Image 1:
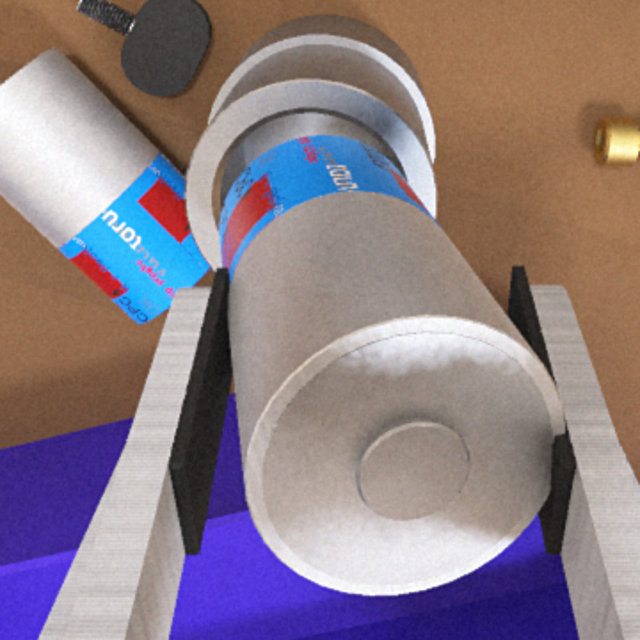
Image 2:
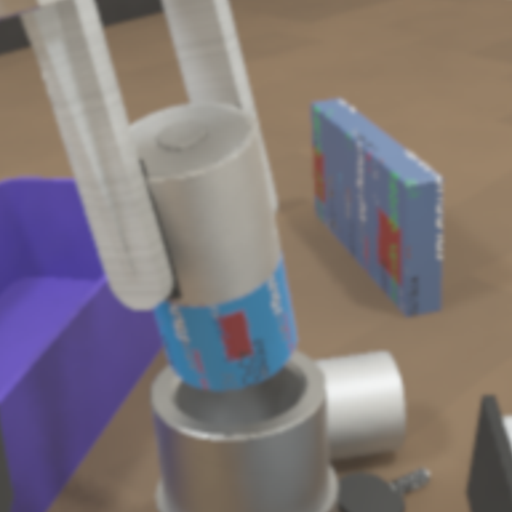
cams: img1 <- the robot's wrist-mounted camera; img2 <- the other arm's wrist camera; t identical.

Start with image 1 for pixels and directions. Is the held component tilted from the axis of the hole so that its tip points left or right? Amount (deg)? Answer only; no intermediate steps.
left, 11.6 deg
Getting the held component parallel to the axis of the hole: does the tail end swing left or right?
left
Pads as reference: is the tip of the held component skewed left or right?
left
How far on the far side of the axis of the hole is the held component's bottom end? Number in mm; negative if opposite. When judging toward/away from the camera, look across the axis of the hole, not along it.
-1.1
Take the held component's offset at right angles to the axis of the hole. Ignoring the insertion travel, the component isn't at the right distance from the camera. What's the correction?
Move it farther from the camera.
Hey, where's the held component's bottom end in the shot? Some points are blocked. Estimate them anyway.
[318, 229]
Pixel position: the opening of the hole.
[310, 204]
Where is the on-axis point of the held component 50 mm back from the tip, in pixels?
[386, 401]
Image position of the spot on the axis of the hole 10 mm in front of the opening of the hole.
[307, 225]
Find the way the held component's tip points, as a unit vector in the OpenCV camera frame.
[-0.19, -0.31, 0.93]
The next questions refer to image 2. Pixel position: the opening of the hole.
[238, 386]
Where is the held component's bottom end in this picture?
[232, 346]
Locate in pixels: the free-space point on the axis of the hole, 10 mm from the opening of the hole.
[235, 353]
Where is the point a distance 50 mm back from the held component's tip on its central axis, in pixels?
[192, 179]
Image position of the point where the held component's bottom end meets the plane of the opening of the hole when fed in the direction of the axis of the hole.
[236, 391]
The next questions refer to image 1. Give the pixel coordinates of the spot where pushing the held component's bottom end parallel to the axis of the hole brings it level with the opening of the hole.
[322, 200]
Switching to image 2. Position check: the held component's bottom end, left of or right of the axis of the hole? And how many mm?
left, 0.6 mm
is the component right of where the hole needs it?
no
